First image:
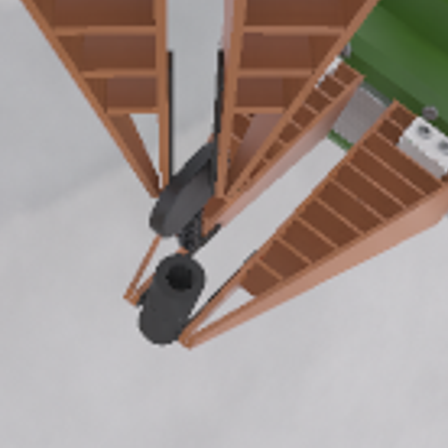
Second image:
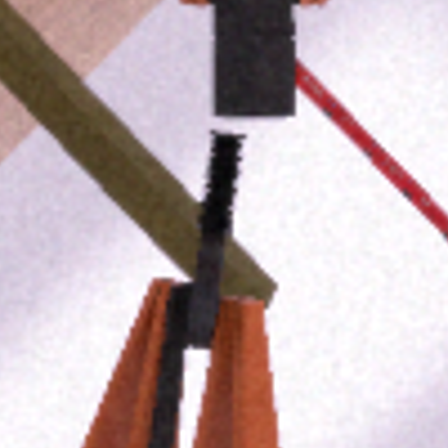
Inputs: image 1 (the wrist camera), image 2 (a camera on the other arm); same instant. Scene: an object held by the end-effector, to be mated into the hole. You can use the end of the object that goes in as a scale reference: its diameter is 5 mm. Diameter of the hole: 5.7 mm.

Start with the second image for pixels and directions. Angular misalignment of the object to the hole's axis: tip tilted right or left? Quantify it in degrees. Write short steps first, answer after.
Tip at (228, 132)
20 mm back along its center line: (205, 295)
If it were straight, that would be at (228, 299)
The difference has a component of 23.4 px left
At about 8.32 px/mm, that's 23.4 / 8.32 = 2.8 mm
Its rear end leans asin(2.8 / 20) = 8° that way, so its tip points right
So: right, 8°
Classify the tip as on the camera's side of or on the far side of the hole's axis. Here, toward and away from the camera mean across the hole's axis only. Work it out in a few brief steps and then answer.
The second image: tip at (228, 132), hole at (254, 114)
The first image: tip at (189, 239), hole at (180, 277)
Let g be the gap along the axis, d the offset away from the second image's camera, and s the offset to the right in the second image
s ≈ -3.2 mm
In the second image it looks 2.1 mm out along the axis: 0.99 g + 0.12 d = 2.1
In the first image it looks 7.6 mm out along the axis: 0.46 g - 0.85 d - 0.25 s = 7.6
Solving: g = 2.9 mm, d = -6.4 mm
So: camera's side
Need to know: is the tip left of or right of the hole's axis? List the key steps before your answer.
Tip at (228, 132), hole at (254, 114)
Gap along the axis ≈ 2.9 mm
Pushed straight in, it lands at (228, 108)
Its miss has a component of 25.8 px left
Scale that way ≈ 8.1 px/mm
Offset = 25.8 / 8.1 = 3.2 mm
So: left
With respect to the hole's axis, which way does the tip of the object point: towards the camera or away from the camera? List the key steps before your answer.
If it were straight, the object would be seen about 84° from end-on
It's seen about 90° from end-on
Its rear end leans 90 - 84 = 6° away from the camera, so its tip points towards the camera
So: towards
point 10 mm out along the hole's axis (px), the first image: (190, 254)
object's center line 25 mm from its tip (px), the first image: (191, 171)
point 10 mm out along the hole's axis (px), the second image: (254, 193)
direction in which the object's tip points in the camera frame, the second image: [0.14, -0.99, 0.03]
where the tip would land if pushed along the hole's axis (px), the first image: (186, 246)
